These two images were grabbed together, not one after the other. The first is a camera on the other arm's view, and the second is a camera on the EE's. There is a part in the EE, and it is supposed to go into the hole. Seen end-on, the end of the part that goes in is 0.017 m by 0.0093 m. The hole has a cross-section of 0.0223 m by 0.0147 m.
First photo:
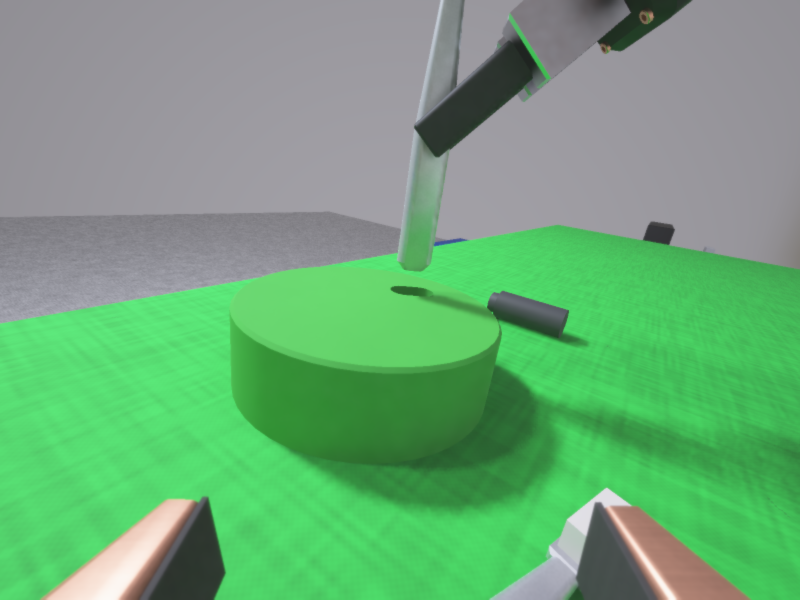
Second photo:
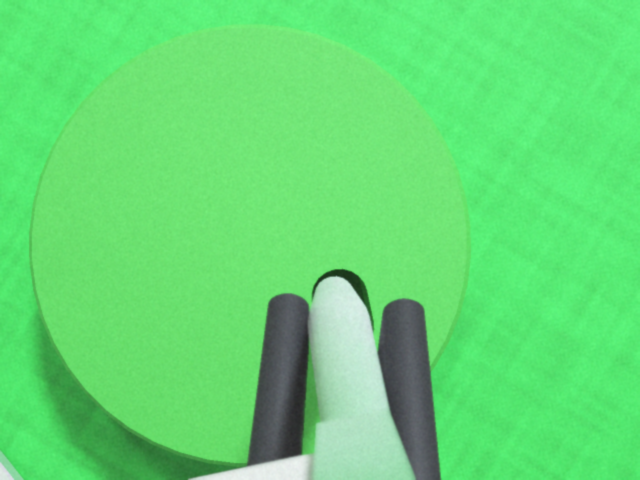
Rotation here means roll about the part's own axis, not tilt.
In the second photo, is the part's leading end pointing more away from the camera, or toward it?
Away

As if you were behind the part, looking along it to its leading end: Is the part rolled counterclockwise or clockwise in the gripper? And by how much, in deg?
Counterclockwise, 14°

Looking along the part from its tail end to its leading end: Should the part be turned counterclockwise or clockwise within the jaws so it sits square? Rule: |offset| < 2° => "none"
Clockwise

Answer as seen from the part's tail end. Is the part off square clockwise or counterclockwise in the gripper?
Counterclockwise

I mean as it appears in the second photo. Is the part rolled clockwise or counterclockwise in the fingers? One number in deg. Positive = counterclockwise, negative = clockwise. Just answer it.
14
